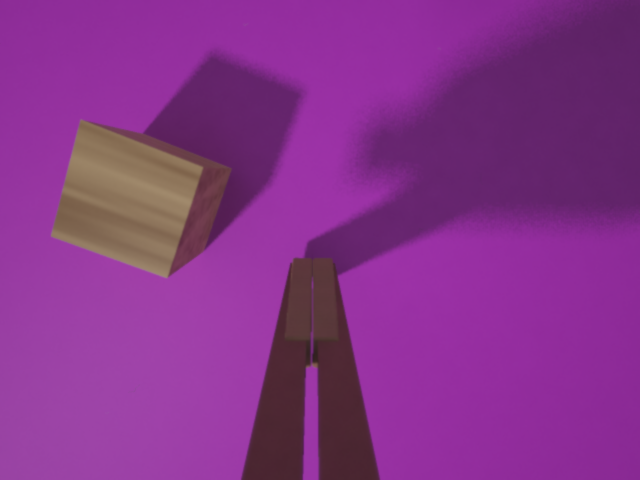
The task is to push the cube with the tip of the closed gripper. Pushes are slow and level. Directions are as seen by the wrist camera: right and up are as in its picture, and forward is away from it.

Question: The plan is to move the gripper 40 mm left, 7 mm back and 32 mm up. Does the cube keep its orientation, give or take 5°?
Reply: No.
